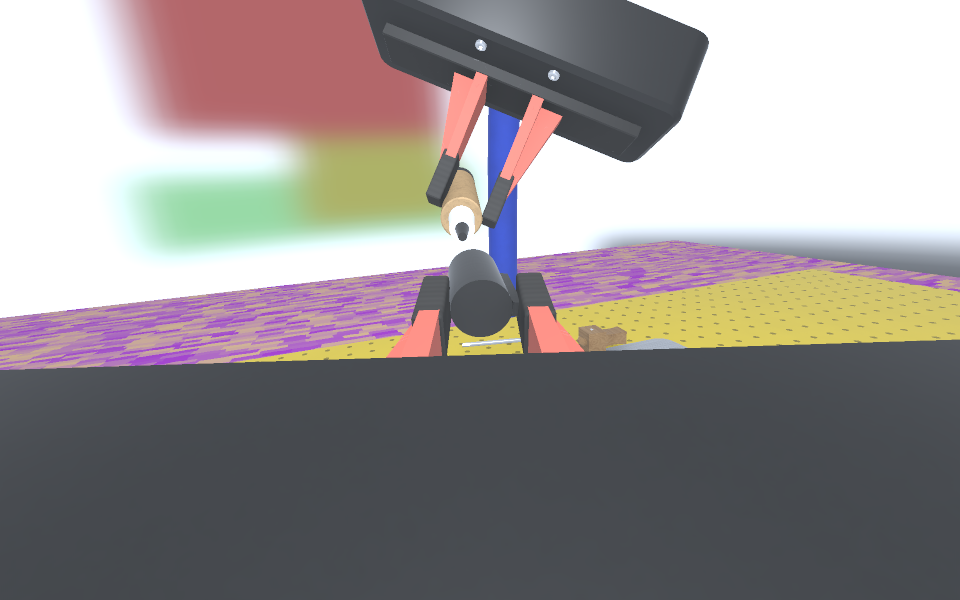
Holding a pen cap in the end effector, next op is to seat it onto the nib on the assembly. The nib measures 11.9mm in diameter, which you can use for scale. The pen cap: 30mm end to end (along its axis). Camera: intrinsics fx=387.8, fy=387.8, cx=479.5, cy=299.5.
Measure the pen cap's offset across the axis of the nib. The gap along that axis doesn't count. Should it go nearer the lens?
Yes
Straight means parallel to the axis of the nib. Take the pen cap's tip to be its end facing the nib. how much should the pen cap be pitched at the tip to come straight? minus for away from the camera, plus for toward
+4°
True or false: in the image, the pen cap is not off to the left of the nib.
True
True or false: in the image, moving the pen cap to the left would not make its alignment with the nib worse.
True
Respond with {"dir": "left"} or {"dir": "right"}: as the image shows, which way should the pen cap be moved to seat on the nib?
{"dir": "left"}
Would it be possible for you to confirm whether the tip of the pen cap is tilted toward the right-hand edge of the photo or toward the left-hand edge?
It is tilted toward the left-hand edge.
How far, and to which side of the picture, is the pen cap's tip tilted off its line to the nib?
2° to the left
